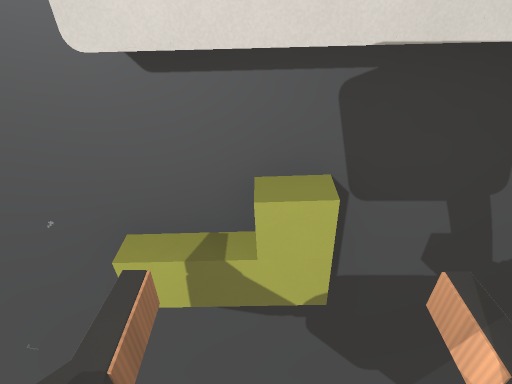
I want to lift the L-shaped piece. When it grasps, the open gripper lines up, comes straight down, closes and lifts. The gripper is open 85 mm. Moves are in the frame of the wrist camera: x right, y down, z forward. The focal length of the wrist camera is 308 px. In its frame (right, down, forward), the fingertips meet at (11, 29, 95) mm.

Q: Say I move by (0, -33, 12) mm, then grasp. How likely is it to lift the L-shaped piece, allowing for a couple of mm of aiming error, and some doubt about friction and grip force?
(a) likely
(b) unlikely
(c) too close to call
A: a

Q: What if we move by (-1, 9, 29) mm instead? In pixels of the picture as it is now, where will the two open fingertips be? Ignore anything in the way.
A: (177, 286) and (389, 287)

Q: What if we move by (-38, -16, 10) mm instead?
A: (53, 231) and (303, 231)
